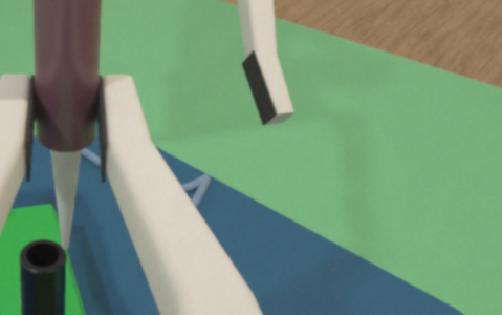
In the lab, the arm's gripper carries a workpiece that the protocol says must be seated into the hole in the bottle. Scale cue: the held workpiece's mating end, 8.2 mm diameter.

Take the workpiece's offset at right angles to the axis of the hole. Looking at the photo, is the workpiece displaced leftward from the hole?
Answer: No
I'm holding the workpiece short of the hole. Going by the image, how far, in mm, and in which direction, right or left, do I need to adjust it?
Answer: 6 mm, left
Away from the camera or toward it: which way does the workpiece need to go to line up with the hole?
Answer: toward
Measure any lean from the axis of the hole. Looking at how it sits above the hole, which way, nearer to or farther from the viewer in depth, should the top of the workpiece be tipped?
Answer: Away from the viewer
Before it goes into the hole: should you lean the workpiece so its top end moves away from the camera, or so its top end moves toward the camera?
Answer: away
